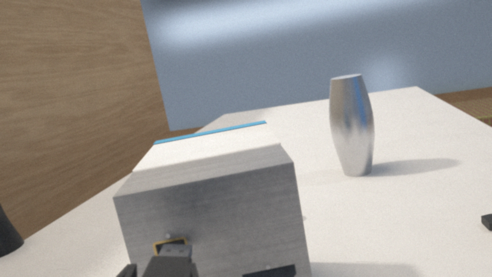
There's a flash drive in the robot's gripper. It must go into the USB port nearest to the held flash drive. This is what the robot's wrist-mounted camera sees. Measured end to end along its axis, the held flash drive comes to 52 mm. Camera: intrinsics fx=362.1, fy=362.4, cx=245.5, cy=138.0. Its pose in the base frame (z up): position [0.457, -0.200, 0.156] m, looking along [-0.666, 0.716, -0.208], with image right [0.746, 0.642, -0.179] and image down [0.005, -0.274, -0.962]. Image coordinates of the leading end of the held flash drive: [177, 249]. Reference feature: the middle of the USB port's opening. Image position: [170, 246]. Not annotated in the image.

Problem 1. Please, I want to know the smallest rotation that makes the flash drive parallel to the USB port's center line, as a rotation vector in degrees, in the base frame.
[1, 1, 4]
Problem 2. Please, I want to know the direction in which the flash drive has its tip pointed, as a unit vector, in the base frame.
[-0.65, 0.76, -0.01]
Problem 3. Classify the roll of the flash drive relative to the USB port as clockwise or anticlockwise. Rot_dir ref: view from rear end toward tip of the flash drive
clockwise
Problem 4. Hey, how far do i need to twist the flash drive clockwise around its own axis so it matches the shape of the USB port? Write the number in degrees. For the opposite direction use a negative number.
-12
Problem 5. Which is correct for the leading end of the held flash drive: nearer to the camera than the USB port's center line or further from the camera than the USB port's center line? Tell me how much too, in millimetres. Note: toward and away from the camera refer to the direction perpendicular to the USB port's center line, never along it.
2 mm nearer
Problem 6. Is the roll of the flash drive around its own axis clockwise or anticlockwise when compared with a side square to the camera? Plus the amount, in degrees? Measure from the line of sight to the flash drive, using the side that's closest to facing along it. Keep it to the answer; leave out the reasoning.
20° anticlockwise
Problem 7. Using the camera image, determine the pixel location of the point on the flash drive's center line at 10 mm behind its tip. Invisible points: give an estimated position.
[173, 261]
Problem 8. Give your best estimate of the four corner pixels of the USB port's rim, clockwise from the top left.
[154, 244], [183, 238], [186, 249], [157, 255]
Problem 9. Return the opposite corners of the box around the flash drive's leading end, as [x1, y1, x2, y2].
[163, 243, 192, 254]
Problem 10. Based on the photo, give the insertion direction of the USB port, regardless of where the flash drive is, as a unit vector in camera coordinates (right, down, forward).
[-0.07, -0.20, 0.98]
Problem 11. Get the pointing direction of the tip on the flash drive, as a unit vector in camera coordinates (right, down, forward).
[0.01, -0.20, 0.98]
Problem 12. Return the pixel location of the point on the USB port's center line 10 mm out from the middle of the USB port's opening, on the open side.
[167, 259]
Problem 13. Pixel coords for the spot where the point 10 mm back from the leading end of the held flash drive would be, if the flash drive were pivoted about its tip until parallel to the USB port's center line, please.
[174, 261]
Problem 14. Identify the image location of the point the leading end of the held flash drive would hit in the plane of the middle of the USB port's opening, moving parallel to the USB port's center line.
[178, 244]
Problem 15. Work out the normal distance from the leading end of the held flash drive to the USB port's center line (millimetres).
4
